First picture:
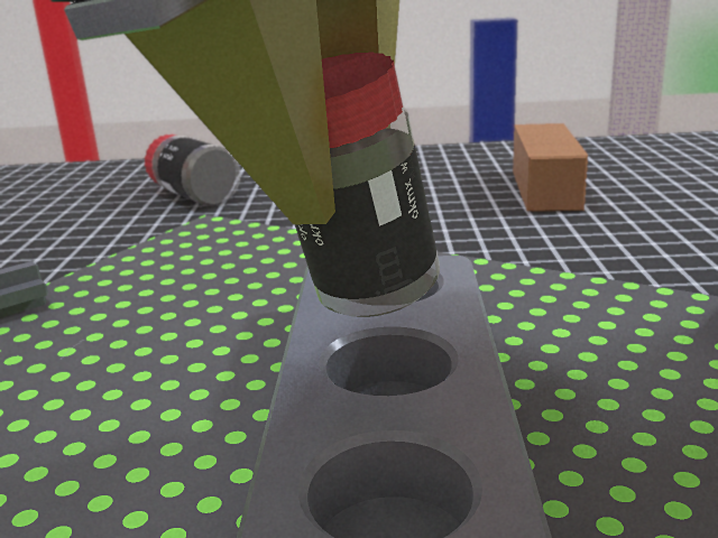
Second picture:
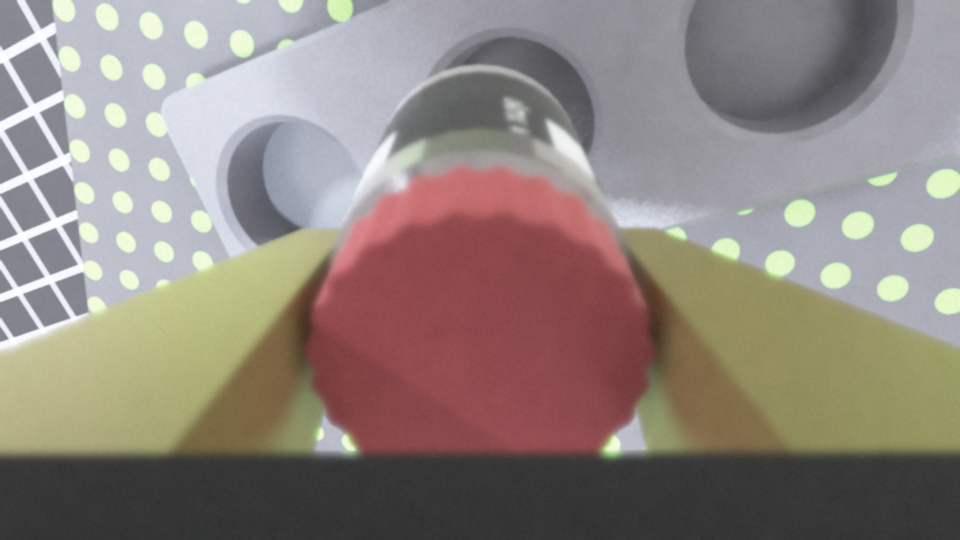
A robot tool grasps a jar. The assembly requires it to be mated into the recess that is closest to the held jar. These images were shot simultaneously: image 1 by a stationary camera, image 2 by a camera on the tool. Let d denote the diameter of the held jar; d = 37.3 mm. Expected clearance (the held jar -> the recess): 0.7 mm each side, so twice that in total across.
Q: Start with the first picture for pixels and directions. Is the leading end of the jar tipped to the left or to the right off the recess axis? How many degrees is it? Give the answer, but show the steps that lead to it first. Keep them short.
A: Leading end at (379, 283)
50 mm back along its center line: (338, 127)
If it were straight, that would be at (371, 114)
The difference has a component of 33.3 px to the left
At about 3.75 px/mm, that's 33.3 / 3.75 = 8.9 mm
Its back end leans asin(8.9 / 50) = 10° that way, so its leading end points to the right
Answer: Right, 10 degrees
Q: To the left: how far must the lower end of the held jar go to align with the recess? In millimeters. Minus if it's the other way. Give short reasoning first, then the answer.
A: Leading end at (379, 283), recess at (388, 358)
Gap along the axis ≈ 24.6 mm
Pushed straight in, it lands at (382, 355)
Its miss has a component of 6.1 px to the left
Scale that way ≈ 3.24 px/mm
Offset = 6.1 / 3.24 = 1.9 mm
Answer: -1.9
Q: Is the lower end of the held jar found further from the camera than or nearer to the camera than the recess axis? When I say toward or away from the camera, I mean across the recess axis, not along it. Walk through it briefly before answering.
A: The first picture: leading end at (379, 283), recess at (388, 358)
The second picture: leading end at (479, 163), recess at (507, 128)
Let g be the gap along the axis, d the offset away from the first picture's camera, and s the offset to the right in the first picture
s ≈ -1.9 mm
In the first picture it looks 22.3 mm out along the axis: 0.87 g + 0.49 d = 22.3
In the second picture it looks 8.2 mm out along the axis: 0.24 g + 0.88 d - 0.4 s = 8.2
Solving: g = 24.7 mm, d = 1.7 mm
Answer: Further
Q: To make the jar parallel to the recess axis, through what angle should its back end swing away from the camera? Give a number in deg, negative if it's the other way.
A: +9
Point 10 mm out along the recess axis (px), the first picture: (387, 329)
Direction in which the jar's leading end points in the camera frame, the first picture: [0.23, 0.83, 0.51]
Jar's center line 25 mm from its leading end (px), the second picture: (480, 216)
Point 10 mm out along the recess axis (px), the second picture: (498, 136)
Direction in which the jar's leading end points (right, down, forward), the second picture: [0.00, -0.48, 0.88]
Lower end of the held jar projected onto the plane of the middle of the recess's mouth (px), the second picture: (503, 139)
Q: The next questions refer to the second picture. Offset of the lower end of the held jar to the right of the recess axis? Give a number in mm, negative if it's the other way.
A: -0.9
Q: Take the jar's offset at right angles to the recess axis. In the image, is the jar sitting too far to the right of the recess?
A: No
